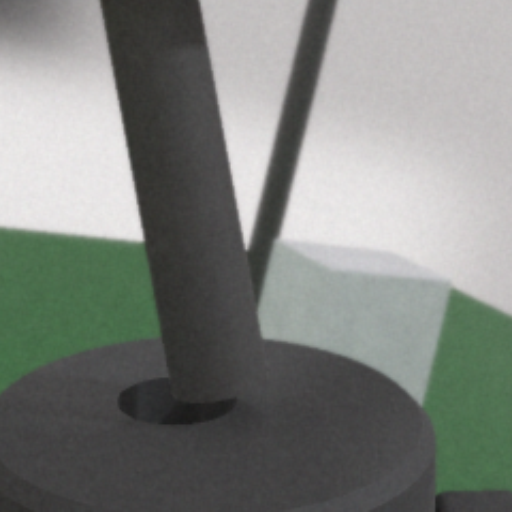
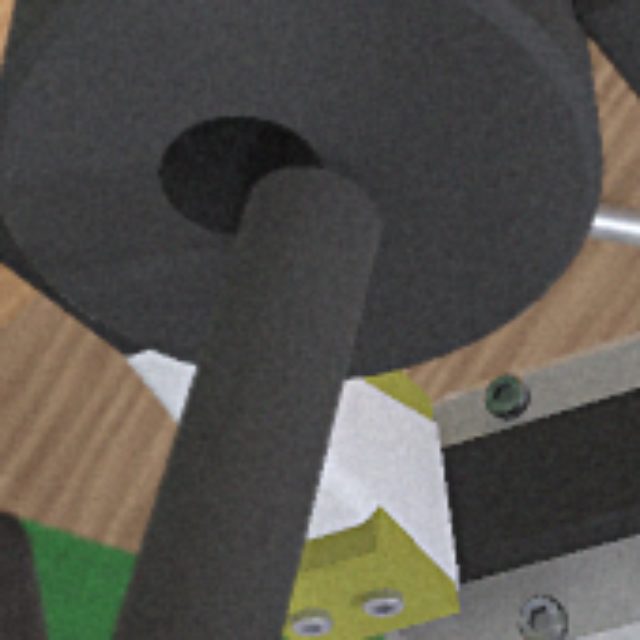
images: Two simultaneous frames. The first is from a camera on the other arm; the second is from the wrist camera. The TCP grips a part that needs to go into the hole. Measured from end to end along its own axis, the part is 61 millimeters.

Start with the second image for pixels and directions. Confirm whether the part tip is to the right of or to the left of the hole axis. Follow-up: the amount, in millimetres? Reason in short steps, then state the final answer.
Tip at (314, 215), hole at (241, 177)
Gap along the axis ≈ 2.9 mm
Pushed straight in, it lands at (315, 186)
Its miss has a component of 74.1 px right
Scale that way ≈ 13.78 px/mm
Offset = 74.1 / 13.78 = 5.4 mm
Answer: 5.4 mm right

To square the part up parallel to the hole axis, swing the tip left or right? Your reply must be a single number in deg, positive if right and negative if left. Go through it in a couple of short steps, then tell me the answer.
Tip at (314, 215)
30 mm back along its center line: (214, 575)
If it were straight, that would be at (306, 577)
The difference has a component of 91.9 px left
At about 16.64 px/mm, that's 91.9 / 16.64 = 5.5 mm
Its tail end leans asin(5.5 / 30) = 11° that way, so its tip points right
Answer: -11

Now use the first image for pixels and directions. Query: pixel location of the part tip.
(220, 383)

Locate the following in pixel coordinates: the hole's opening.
(177, 399)

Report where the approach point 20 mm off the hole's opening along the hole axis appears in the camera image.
(176, 203)

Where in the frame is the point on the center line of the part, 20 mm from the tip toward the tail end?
(183, 182)

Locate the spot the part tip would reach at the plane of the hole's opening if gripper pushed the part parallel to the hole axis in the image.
(220, 412)
